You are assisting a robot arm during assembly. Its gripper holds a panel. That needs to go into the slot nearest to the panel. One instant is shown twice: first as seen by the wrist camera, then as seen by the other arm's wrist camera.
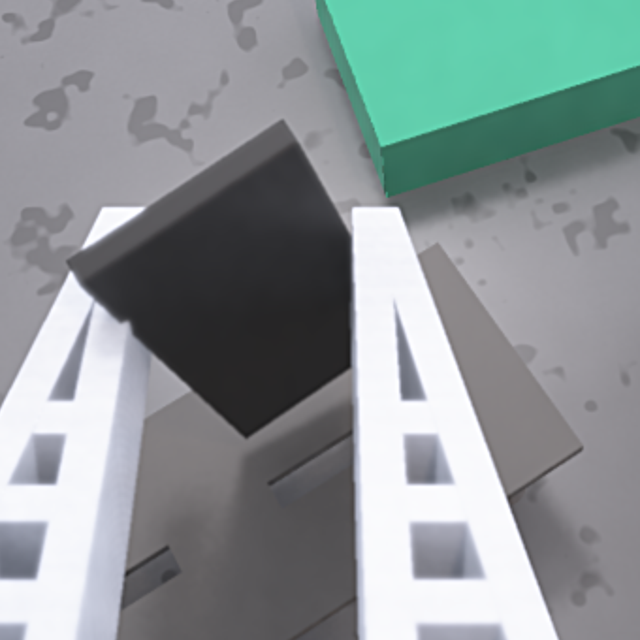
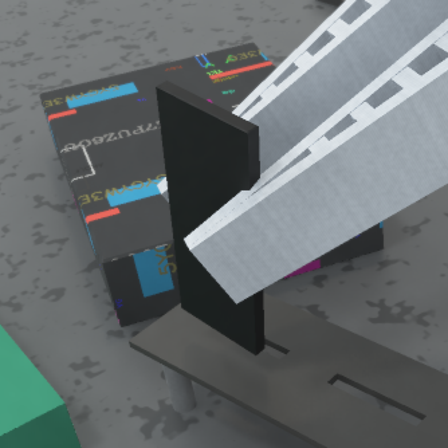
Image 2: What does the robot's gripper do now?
Swing the panel's tail end 5° left and 7° away from the camera, pivoting on its leading end. Move the panel 4 mm right and 4 mm away from the camera. Then guide it straight in.

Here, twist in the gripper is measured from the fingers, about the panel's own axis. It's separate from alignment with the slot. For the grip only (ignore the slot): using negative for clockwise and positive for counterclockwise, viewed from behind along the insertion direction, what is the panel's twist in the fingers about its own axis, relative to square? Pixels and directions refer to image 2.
31°

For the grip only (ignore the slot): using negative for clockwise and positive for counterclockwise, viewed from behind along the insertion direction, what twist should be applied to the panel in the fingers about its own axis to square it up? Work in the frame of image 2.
-31°
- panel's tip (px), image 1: (320, 375)
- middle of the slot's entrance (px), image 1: (358, 443)
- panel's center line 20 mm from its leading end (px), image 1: (272, 314)
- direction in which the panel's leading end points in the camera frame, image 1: [0.22, 0.50, 0.84]
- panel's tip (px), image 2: (222, 328)
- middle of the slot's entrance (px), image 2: (247, 336)
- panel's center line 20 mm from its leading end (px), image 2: (216, 246)
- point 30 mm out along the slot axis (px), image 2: (223, 204)
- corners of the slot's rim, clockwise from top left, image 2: (205, 323), (216, 315), (290, 350), (279, 359)
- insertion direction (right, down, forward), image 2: [0.09, 0.74, 0.66]
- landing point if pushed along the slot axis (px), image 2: (227, 353)
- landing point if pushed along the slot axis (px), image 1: (325, 396)

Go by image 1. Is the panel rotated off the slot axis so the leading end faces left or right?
right

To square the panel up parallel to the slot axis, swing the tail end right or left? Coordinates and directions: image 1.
right

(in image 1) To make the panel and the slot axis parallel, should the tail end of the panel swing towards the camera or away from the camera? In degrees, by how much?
2° away

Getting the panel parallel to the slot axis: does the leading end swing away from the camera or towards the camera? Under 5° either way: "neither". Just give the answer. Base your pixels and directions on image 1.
neither
